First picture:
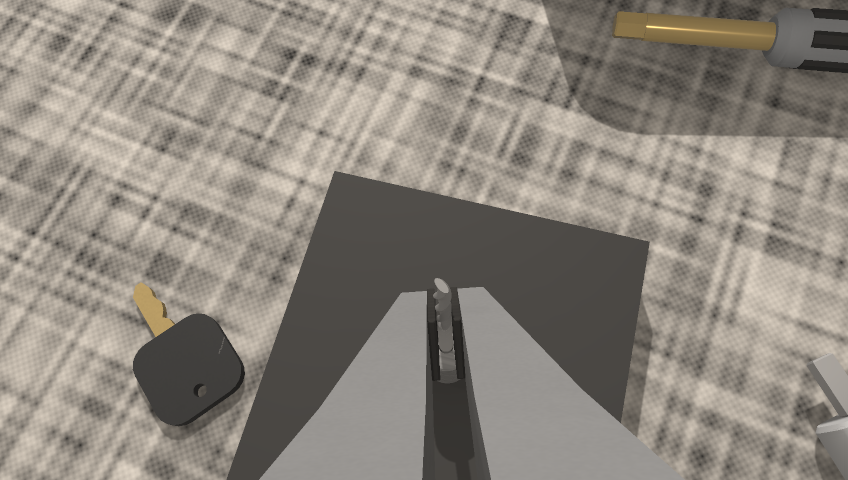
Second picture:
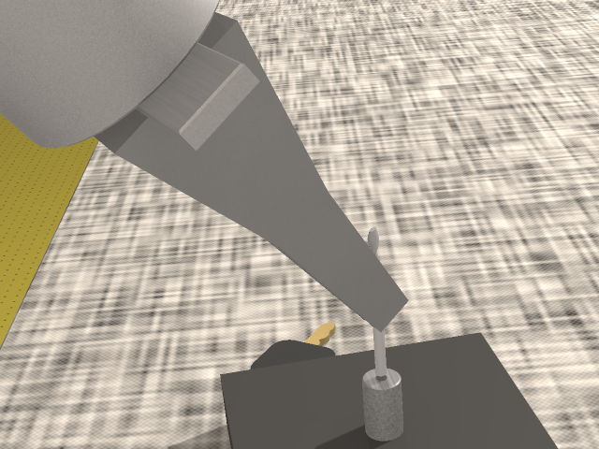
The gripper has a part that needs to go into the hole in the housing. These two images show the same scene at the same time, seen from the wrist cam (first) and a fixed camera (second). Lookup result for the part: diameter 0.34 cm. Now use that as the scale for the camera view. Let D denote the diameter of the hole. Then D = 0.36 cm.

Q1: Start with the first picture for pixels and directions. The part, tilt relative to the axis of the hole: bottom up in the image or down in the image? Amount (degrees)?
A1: 0°
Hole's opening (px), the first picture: [446, 346]
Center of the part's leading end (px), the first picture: [446, 345]
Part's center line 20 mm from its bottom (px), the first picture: [444, 325]
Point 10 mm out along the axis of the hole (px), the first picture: [445, 337]
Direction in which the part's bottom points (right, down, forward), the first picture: [0.04, 0.36, 0.93]
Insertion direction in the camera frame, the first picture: [0.04, 0.36, 0.93]
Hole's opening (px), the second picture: [381, 377]
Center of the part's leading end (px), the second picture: [381, 374]
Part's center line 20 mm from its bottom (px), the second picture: [377, 317]
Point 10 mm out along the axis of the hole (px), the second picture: [379, 349]
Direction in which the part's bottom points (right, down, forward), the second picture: [0.08, 0.91, 0.41]
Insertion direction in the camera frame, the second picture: [0.08, 0.91, 0.41]
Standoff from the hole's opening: 1.3 mm
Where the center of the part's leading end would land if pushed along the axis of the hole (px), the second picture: [381, 377]
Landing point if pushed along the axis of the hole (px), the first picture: [446, 346]
